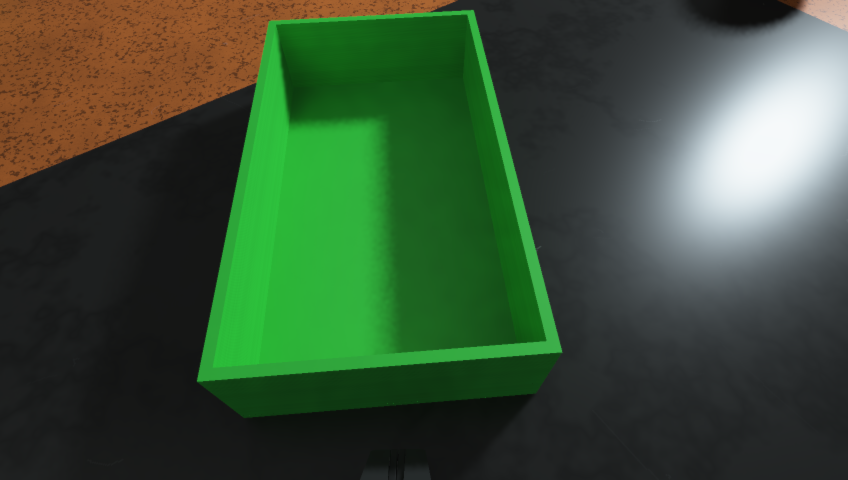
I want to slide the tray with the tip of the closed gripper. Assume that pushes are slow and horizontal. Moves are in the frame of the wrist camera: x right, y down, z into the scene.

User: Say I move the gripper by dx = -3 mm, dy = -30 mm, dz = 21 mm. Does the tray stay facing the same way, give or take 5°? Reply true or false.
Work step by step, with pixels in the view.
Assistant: The push goes from [398, 453] to [393, 351].
In the view, it goes mostly up.
The center of mass is at [381, 186]. Projected to the push's height, it's at [382, 191].
The push's line passes through the center of mass.
Pushing up, through the center of mass, slides it with almost no turn.
Answer: true

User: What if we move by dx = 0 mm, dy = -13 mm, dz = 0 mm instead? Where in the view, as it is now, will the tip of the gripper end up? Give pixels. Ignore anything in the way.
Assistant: [398, 416]

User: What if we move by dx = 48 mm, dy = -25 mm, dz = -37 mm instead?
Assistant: [572, 421]
